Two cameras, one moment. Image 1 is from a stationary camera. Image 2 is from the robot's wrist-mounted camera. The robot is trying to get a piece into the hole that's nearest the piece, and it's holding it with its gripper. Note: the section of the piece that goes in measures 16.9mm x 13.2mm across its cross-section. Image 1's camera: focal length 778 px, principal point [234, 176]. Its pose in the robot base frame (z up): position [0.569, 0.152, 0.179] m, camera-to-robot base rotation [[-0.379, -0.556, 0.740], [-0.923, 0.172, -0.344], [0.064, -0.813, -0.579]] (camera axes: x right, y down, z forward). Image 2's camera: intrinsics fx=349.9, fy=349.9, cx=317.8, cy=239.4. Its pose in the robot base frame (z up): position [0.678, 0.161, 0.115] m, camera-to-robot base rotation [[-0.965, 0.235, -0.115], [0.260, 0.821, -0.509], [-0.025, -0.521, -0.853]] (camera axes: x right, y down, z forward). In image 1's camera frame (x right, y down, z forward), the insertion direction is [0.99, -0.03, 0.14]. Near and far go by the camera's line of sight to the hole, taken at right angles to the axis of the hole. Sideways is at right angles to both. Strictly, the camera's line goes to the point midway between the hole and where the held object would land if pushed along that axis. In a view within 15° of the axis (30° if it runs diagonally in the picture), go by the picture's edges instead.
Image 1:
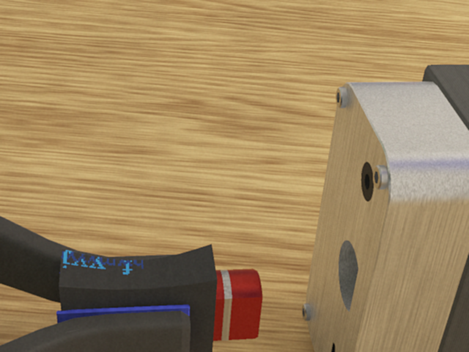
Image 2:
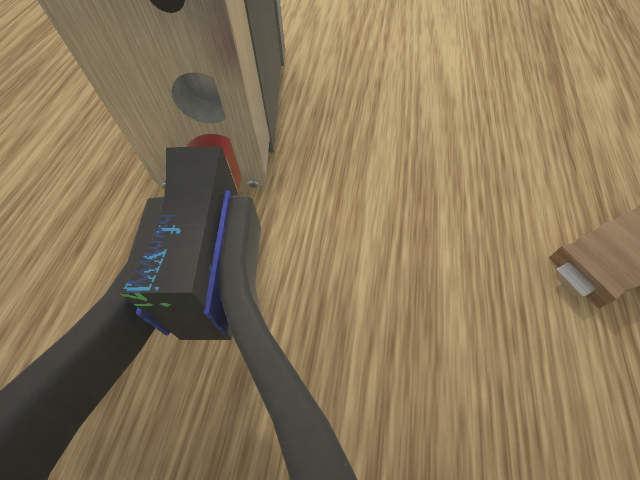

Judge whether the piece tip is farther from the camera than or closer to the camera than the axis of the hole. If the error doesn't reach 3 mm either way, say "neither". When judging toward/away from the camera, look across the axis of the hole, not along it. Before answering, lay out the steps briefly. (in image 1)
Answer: Image 1: tip at [257, 303], hole at [348, 275]
Image 2: tip at [218, 156], hole at [202, 99]
Let g be the gap along the axis, d the offset away from image 1's camera, and s the offset downward in image 1
s ≈ 5.7 mm
In image 1 it looks 22.0 mm out along the axis: 0.96 g + 0.28 d = 22.0
In image 2 it looks 12.5 mm out along the axis: 0.64 g + 0.73 d + 0.23 s = 12.5
Solving: g = 24.8 mm, d = -6.4 mm
=> Closer
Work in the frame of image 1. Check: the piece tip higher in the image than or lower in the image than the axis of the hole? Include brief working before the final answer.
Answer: Tip at [257, 303], hole at [348, 275]
Gap along the axis ≈ 24.8 mm
Pushed straight in, it lands at [357, 298]
Its miss has a component of 23.2 px down in the image
Scale that way ≈ 4.07 px/mm
Offset = 23.2 / 4.07 = 5.7 mm
=> Lower
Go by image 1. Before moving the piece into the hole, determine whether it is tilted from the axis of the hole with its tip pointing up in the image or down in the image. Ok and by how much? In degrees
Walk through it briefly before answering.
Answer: Tip at [257, 303]
10 mm back along its center line: [216, 305]
If it were straight, that would be at [216, 305]
The difference has a component of 0.2 px up in the image
At about 4.26 px/mm, that's 0.2 / 4.26 = 0.0 mm
Its rear end leans asin(0.0 / 10) = 0° that way
=> 0 degrees
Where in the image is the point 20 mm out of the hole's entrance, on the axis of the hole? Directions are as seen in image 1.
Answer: [270, 279]
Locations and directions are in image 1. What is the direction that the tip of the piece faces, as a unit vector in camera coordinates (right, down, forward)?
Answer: [0.99, -0.02, 0.14]
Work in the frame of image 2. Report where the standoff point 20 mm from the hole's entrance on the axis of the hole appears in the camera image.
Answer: [190, 146]
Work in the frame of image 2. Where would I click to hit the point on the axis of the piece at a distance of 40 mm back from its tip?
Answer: [190, 295]
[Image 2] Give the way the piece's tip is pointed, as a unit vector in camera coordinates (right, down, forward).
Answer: [0.00, -0.85, 0.52]
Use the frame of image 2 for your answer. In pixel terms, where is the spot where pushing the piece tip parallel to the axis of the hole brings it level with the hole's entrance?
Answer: [230, 98]
